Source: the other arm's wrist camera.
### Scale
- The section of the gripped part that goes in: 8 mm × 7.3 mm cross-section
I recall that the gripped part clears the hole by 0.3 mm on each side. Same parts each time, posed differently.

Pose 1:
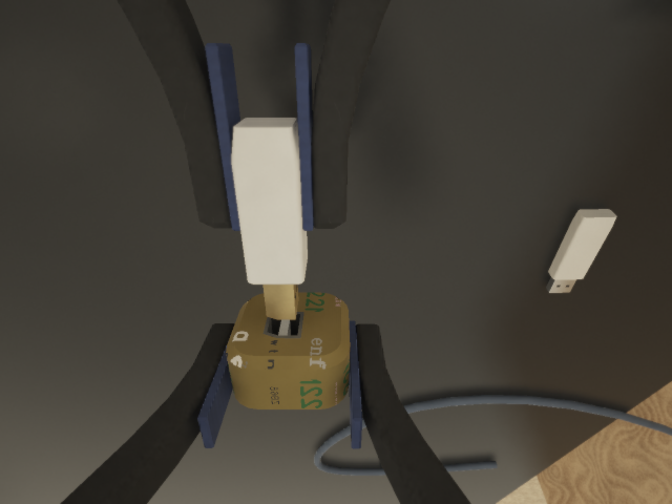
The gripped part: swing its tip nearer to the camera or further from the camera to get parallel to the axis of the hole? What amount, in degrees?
0°
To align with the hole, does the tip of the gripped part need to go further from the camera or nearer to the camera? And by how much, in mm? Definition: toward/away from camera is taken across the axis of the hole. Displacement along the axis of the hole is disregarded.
0 mm
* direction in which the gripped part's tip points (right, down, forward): [0.00, 0.87, 0.49]

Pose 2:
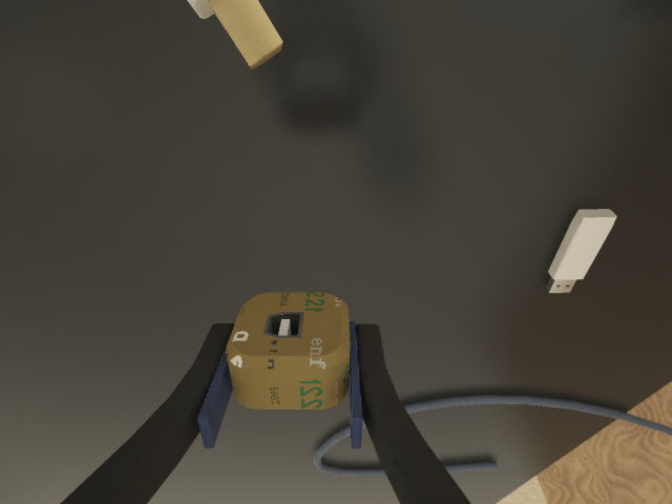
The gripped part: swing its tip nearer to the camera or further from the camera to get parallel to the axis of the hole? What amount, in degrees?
8° further
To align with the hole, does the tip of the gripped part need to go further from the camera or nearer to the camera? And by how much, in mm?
5 mm nearer
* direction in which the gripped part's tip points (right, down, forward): [0.53, 0.75, 0.39]

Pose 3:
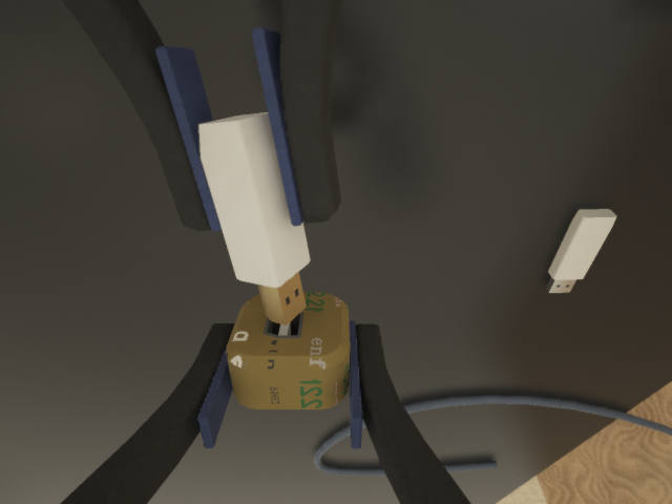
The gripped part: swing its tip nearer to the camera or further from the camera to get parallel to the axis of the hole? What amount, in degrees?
5° further
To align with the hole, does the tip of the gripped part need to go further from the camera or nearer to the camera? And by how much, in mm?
3 mm further
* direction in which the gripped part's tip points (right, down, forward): [0.14, 0.89, 0.43]

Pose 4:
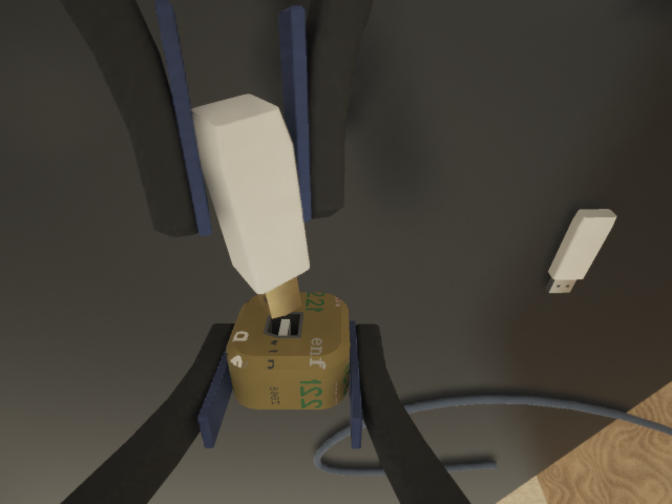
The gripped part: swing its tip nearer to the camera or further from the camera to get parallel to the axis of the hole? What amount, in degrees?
10° nearer
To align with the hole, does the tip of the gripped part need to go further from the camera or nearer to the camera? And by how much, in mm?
4 mm further
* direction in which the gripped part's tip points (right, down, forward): [0.06, 0.76, 0.64]

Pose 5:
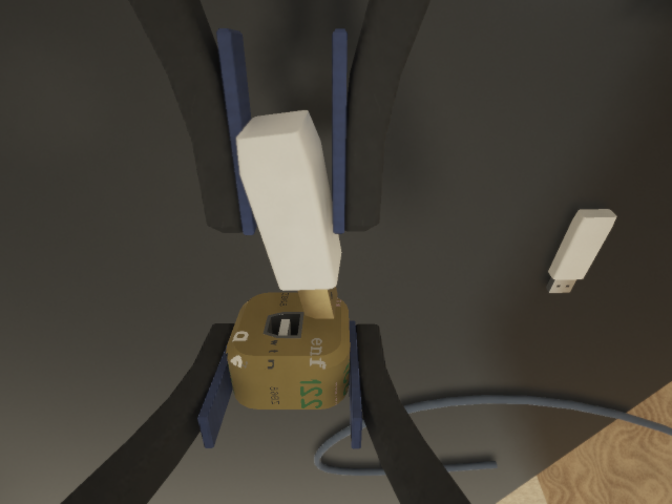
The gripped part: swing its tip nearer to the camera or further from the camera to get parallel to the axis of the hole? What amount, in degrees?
8° nearer
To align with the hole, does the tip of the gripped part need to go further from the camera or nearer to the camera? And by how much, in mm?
3 mm further
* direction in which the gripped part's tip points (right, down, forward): [0.15, 0.78, 0.61]
